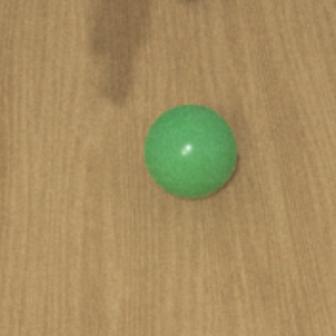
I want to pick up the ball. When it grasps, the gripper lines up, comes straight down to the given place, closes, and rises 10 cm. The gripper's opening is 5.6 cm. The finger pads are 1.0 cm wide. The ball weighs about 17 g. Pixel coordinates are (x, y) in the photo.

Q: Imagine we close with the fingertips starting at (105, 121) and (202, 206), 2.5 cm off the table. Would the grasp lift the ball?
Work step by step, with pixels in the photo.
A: Way in: clear.
The fingers overlap it by 0.9 cm from their tips.
They meet a corner or a slope.
That's too steep for friction to hold.
Answer: No
